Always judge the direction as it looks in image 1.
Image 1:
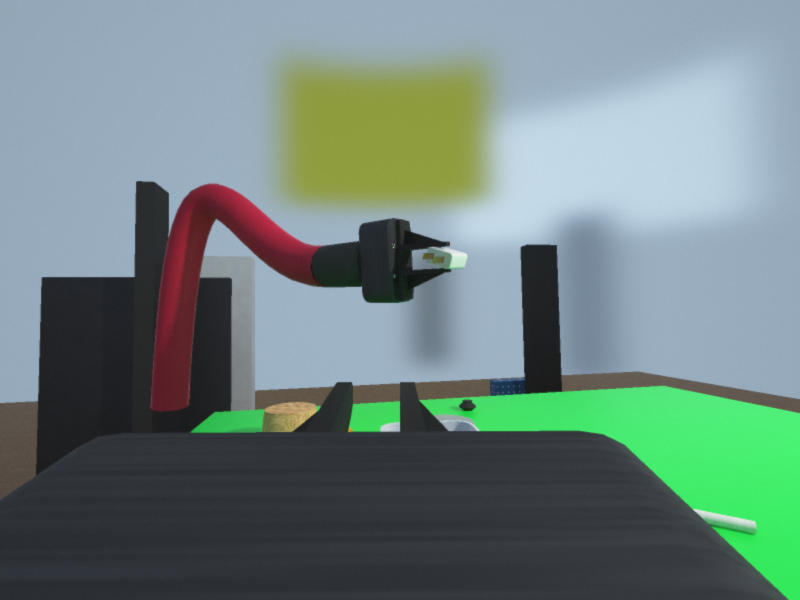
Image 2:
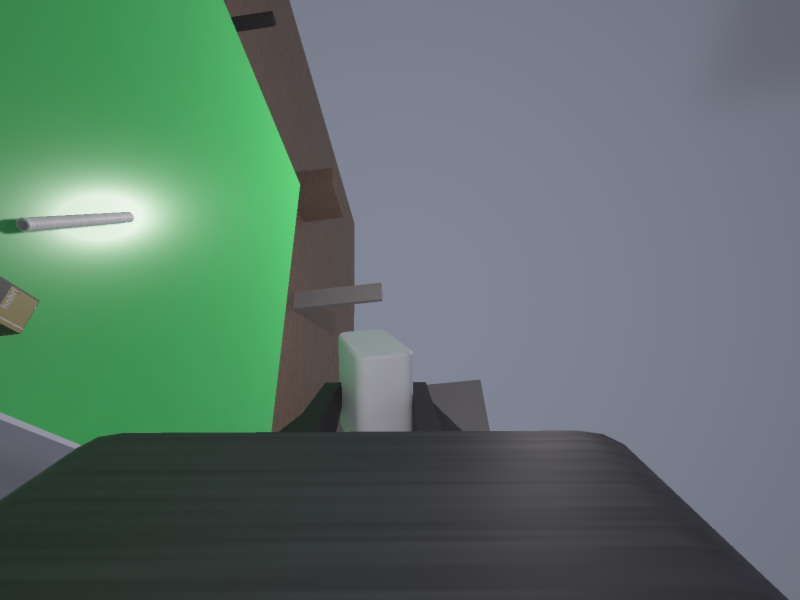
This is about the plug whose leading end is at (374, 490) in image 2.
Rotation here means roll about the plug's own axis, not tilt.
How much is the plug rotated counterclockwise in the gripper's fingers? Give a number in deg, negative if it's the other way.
-19.2
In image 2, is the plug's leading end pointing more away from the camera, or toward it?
away
